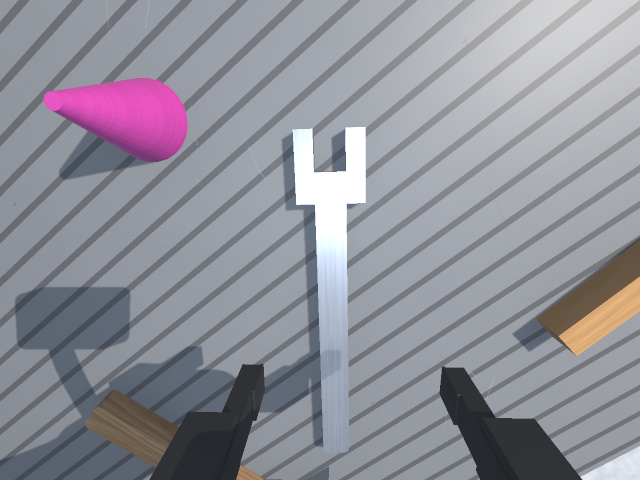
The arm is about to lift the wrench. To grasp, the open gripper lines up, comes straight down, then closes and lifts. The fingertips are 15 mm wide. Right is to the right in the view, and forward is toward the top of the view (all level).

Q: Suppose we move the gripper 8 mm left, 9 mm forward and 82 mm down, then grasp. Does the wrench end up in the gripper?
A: Yes
